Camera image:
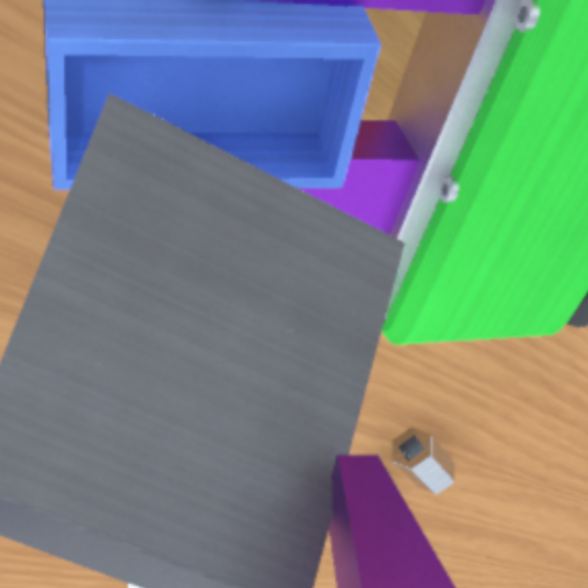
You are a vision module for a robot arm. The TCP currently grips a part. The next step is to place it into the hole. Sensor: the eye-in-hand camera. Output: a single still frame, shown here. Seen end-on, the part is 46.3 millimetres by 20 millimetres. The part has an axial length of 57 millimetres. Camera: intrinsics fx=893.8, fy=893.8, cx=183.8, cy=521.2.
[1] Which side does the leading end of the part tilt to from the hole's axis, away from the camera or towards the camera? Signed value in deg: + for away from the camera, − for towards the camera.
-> -10
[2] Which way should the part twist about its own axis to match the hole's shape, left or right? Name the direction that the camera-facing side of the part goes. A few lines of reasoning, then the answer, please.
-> Across its leading end, its midline runs from [93, 135] to [370, 272]
Matched to the hole, that would run from [89, 162] to [386, 251]
So it's rolled about 15° right
Answer: left
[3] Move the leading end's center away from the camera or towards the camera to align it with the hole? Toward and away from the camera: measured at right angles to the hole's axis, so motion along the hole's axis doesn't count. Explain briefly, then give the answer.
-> Leading end at [237, 206], hole at [210, 121]
Gap along the axis ≈ 26.7 mm
Pushed straight in, it lands at [210, 104]
Its miss has a component of 16.1 px towards the camera
Scale that way ≈ 5.46 px/mm
Offset = 16.1 / 5.46 = 2.9 mm
Answer: away
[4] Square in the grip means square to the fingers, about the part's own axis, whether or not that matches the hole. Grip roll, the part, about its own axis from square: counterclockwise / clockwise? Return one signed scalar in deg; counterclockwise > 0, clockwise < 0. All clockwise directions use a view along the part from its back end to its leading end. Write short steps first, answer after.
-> Across its leading end, its midline runs from [93, 135] to [370, 272]
Square in the fingers, that would run from [90, 166] to [388, 247]
So it's rolled about 17° clockwise
Answer: -17
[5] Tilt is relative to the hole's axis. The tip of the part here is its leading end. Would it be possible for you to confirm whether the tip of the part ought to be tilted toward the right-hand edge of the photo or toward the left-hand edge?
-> It ought to be tilted toward the left-hand edge.
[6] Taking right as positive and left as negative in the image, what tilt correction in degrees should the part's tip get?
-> -28°
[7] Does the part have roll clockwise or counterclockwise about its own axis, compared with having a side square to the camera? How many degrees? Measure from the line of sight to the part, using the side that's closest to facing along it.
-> clockwise, 10°
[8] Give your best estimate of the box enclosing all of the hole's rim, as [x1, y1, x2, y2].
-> [63, 54, 364, 179]
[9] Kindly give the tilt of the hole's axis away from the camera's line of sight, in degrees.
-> 34°
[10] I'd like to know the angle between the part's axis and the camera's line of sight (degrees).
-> 54°
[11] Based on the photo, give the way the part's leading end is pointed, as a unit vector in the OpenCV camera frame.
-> [0.29, -0.91, 0.29]
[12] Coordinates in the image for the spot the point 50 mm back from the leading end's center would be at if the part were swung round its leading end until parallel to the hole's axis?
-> [307, 474]
